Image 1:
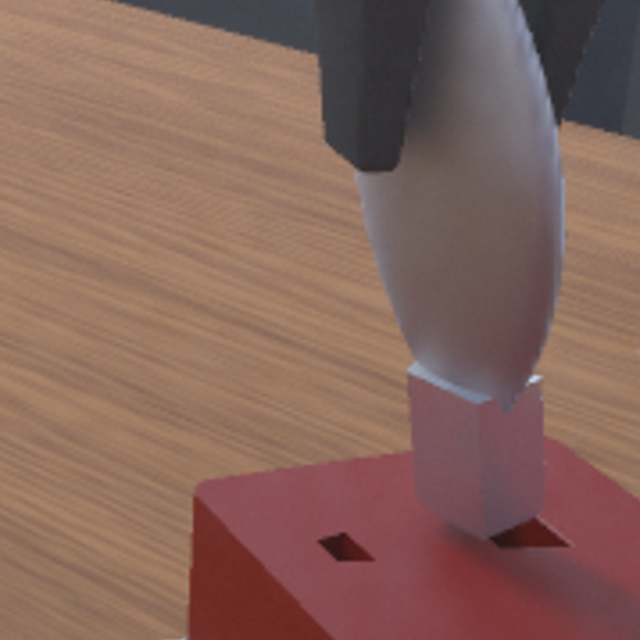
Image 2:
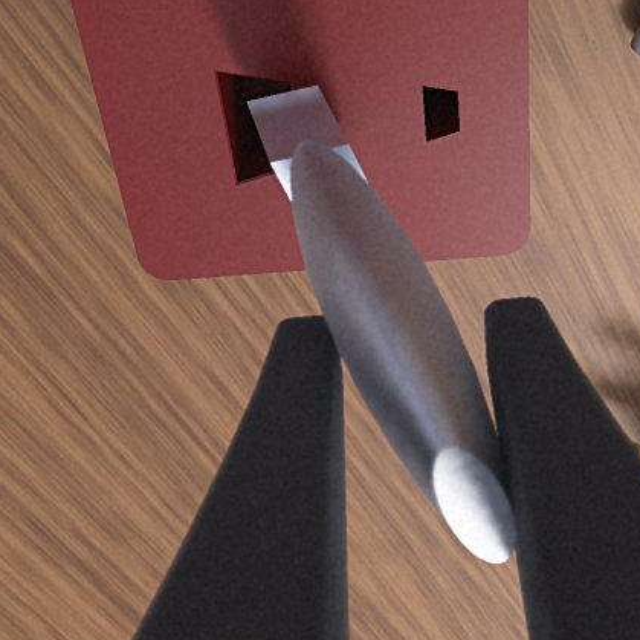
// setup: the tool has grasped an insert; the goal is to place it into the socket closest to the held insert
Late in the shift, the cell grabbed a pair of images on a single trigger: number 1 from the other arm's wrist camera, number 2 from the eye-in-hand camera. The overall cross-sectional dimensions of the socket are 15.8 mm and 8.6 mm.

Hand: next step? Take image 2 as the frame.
Swing the insert's back end 12° left and 9° farther from the camera, pivoting on its leading end. Turn it 18° clockwise, as seen from its back end. Move the insert 5 mm left and 1 mm farther from the camera. Then slide it straight in.
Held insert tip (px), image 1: (474, 511)
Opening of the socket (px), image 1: (507, 522)
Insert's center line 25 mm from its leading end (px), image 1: (464, 334)
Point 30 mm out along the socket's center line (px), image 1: (537, 288)
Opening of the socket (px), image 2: (261, 127)
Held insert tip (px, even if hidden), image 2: (302, 131)
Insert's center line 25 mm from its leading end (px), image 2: (344, 222)
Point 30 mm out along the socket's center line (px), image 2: (242, 272)
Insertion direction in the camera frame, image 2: [-0.02, -0.62, 0.78]
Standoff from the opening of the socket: 2 mm
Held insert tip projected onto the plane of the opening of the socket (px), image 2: (303, 121)
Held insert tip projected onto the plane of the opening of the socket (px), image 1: (471, 529)
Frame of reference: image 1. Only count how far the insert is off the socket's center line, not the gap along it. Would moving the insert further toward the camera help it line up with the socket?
No
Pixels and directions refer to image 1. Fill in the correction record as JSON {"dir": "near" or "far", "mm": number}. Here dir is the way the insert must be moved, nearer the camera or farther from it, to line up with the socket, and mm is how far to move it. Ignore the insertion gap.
{"dir": "far", "mm": 3}
